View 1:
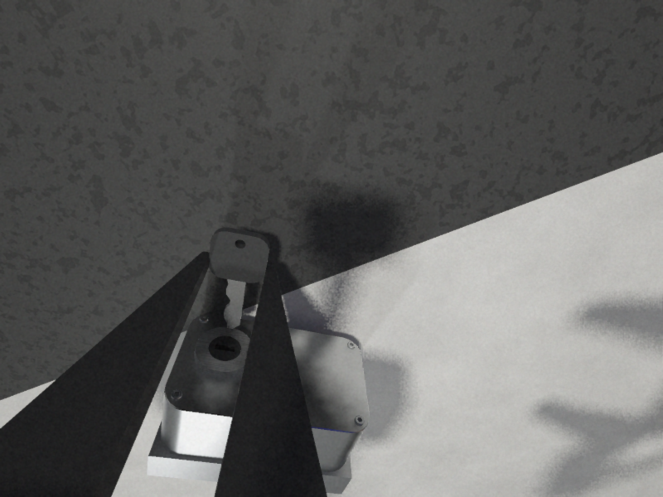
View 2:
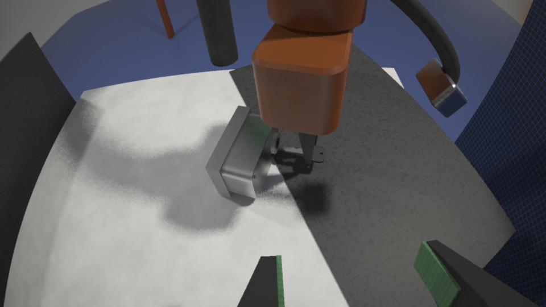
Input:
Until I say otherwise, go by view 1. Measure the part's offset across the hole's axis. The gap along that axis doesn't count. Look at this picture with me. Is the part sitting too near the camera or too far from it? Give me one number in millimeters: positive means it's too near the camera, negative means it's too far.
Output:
-6.3 mm
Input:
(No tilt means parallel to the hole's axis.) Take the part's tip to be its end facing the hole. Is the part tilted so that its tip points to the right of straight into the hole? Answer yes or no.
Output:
yes
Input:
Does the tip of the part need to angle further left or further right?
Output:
Further left
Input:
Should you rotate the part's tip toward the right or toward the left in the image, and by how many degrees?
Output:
Toward the left, 3°
